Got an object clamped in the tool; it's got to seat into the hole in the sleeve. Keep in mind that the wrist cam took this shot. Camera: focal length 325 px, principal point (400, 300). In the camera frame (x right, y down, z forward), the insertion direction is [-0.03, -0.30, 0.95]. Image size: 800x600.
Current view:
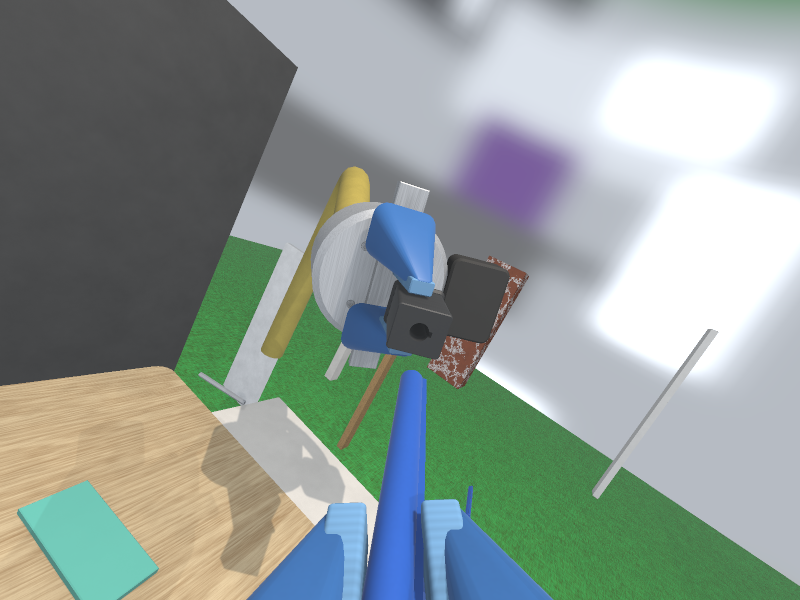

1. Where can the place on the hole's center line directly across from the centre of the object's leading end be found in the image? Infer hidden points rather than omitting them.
(425, 362)
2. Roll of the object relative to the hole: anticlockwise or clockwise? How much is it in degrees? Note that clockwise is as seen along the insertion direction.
Anticlockwise, 13°
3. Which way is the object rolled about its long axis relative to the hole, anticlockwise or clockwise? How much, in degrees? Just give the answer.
Anticlockwise, 13°
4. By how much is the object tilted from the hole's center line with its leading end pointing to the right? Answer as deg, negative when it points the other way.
6
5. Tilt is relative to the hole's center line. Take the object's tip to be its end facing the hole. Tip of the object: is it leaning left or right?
Right.
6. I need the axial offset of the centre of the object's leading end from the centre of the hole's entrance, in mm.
24.1 mm
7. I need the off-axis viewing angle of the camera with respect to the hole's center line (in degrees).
24°
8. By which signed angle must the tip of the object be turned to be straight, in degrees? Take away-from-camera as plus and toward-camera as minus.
-4°
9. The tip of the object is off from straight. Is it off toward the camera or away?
away
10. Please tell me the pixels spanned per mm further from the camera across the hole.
2.4
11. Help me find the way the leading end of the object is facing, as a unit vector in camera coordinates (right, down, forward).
[0.09, -0.26, 0.96]
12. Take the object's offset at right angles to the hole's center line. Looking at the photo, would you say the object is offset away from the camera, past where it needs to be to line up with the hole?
Yes
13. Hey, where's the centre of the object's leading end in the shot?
(411, 379)
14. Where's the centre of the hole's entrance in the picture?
(419, 332)
